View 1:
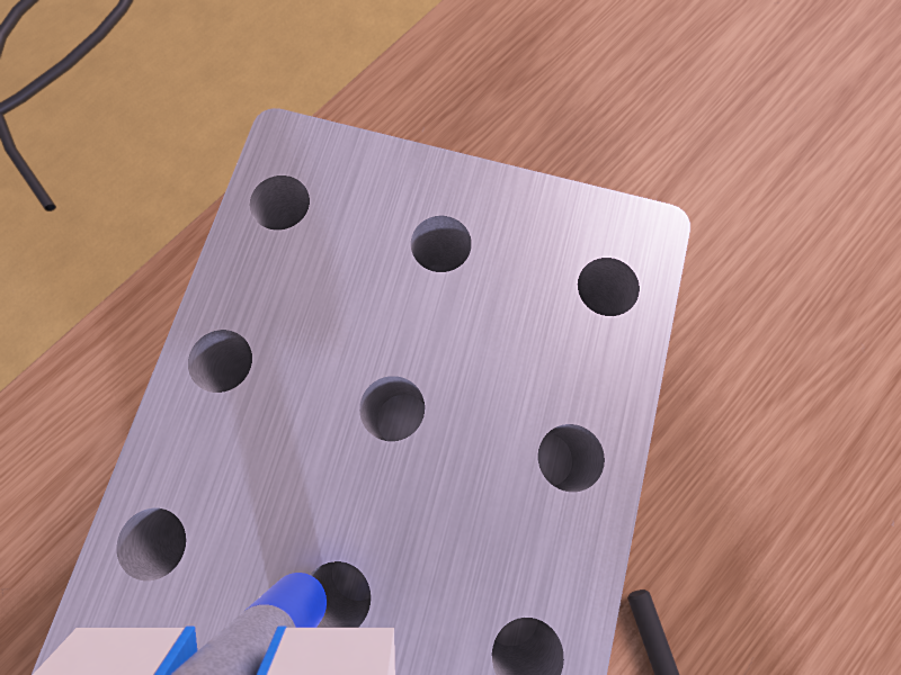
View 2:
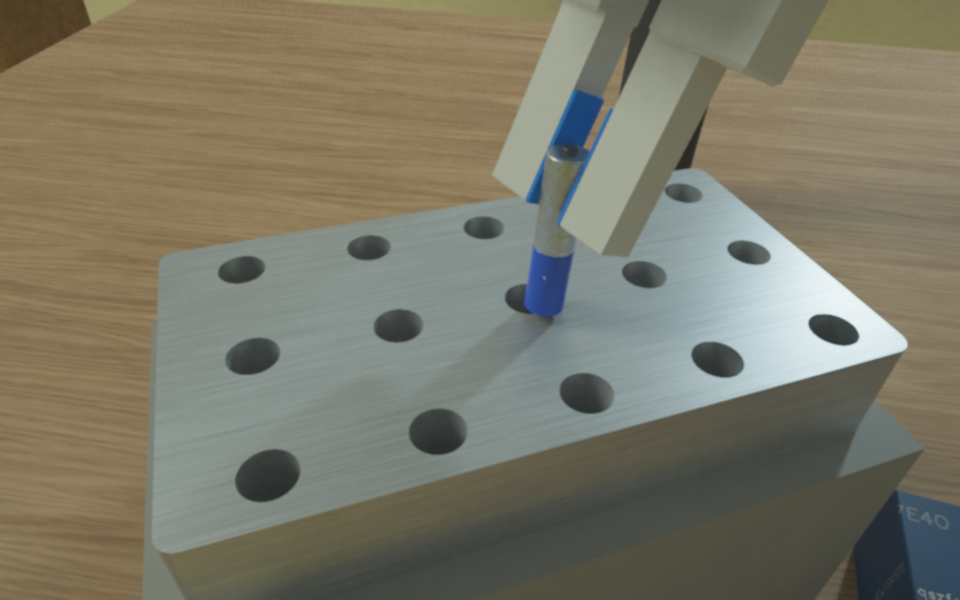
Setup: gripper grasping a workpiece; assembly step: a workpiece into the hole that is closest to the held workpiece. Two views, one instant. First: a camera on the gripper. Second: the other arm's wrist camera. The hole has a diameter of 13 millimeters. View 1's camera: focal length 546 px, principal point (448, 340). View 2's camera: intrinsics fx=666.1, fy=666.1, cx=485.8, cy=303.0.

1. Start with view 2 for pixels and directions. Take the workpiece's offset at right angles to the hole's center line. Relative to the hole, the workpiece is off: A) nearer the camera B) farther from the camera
A
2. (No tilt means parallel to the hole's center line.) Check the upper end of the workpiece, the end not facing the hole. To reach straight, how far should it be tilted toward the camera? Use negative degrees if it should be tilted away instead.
2°
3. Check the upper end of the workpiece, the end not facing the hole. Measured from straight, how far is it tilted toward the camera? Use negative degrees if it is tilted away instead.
-2°
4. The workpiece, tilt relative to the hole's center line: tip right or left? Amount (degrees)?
3° left
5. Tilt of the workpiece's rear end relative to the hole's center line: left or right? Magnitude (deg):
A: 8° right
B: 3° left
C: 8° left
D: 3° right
D
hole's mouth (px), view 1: (335, 599)
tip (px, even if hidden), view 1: (297, 602)
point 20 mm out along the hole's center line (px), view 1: (308, 630)
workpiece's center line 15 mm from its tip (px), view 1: (271, 632)
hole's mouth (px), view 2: (528, 298)
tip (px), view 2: (543, 305)
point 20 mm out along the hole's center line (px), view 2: (533, 238)
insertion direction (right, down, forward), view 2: [-0.03, 0.76, 0.65]
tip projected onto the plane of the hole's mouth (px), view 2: (543, 311)
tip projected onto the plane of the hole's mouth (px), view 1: (300, 600)
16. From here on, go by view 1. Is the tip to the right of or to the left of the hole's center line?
left
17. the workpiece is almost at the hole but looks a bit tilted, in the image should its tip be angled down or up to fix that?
its tip should be angled down.
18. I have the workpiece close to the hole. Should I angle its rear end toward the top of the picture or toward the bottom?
Top
